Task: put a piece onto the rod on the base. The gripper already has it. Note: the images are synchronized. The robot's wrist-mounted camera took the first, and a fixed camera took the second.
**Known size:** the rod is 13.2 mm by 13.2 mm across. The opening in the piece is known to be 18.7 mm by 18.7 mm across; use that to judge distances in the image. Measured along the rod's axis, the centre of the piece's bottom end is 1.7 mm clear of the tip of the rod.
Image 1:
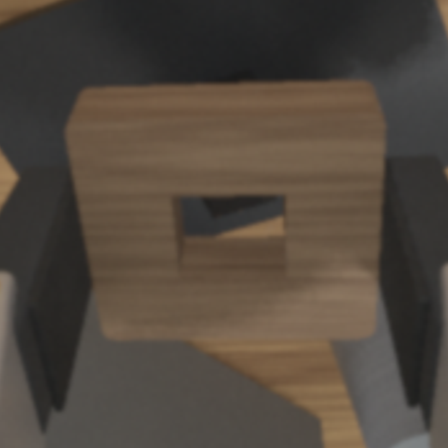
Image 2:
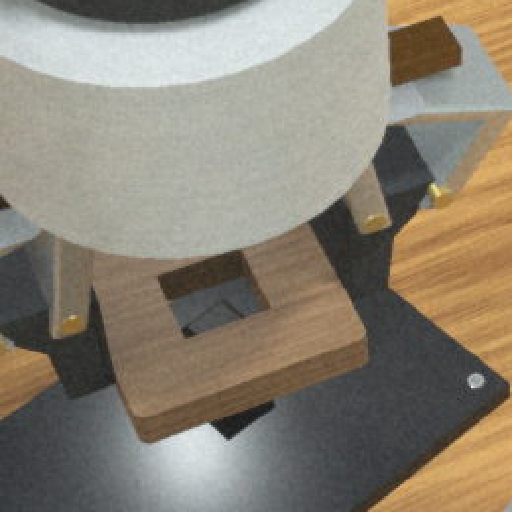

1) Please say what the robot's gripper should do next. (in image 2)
Twist the piece 20° counterclockwise, as seen from its tail end. Then push it straight on.

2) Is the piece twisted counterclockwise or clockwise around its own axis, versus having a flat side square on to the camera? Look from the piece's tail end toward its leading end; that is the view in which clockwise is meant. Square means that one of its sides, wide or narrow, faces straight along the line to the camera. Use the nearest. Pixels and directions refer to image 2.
Counterclockwise
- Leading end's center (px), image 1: (231, 198)
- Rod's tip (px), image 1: (231, 192)
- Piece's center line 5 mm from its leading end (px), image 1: (230, 219)
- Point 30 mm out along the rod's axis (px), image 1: (227, 344)
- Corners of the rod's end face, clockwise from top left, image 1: (198, 181), (244, 166), (263, 203), (217, 216)
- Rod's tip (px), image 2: (218, 326)
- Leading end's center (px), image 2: (218, 320)
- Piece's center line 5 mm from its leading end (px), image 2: (215, 305)
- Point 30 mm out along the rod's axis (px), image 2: (202, 232)
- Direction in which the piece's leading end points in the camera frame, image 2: [-0.03, 0.68, 0.74]
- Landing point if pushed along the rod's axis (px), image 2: (218, 325)
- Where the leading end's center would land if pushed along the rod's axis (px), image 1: (231, 191)

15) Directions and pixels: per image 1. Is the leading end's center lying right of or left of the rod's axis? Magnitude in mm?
0 mm

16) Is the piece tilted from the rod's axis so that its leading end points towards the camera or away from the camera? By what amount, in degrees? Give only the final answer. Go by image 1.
0°
